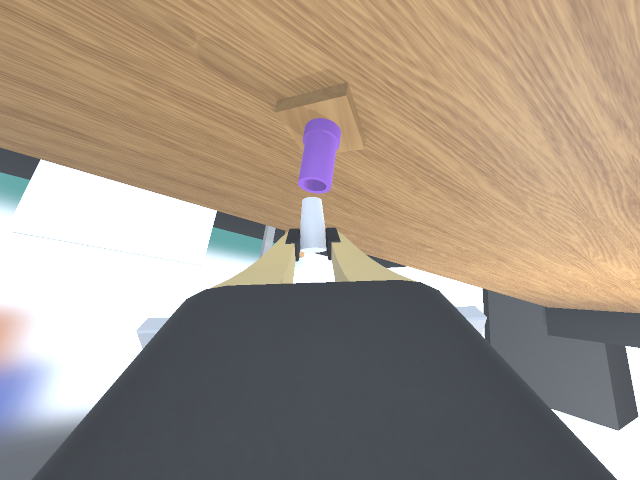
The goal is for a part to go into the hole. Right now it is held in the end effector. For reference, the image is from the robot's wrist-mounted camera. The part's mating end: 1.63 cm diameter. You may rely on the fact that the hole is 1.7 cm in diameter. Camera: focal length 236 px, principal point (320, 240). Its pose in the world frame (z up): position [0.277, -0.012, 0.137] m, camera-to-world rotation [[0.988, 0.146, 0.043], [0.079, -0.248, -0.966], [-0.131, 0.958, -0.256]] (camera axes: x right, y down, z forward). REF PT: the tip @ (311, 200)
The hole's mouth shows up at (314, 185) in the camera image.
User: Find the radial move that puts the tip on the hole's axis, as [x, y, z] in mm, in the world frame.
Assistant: [0.2, -3.1, 0.0]
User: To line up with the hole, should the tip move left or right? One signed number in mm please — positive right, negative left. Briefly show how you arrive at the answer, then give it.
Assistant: Tip at (311, 200), hole at (314, 185)
Gap along the axis ≈ 13.3 mm
Pushed straight in, it lands at (314, 183)
Its miss has a component of 0.4 px left
Scale that way ≈ 1.41 px/mm
Offset = 0.4 / 1.41 = 0.3 mm
Answer: 0.3
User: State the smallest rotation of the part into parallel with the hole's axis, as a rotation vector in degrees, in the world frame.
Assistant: [-1, -10, 0]
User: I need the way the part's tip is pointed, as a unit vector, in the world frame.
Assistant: [-0.17, 0.01, -0.99]
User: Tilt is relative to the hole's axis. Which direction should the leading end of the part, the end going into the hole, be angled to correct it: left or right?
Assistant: right
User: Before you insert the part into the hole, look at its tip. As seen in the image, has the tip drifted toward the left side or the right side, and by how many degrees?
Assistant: The left side, 10 degrees
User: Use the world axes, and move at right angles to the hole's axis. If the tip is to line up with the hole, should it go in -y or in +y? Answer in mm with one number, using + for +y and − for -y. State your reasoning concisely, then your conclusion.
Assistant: Move right ≈ 0.3 mm, along [1.00, -0.02, 0.00]
Move away from the camera ≈ 3.1 mm, along [-0.02, -1.00, 0.00]
y: 0.3 × -0.02 + 3.1 × -1.0 = -3.1 mm
Answer: -3.1
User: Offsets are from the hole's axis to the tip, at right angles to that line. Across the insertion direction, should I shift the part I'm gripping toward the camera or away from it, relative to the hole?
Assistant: I should shift it away from the camera.
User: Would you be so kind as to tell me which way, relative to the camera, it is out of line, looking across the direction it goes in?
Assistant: Toward the camera
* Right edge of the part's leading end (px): (321, 200)
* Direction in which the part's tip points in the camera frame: [-0.03, -0.97, 0.24]
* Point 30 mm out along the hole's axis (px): (308, 225)
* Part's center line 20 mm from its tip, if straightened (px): (307, 228)
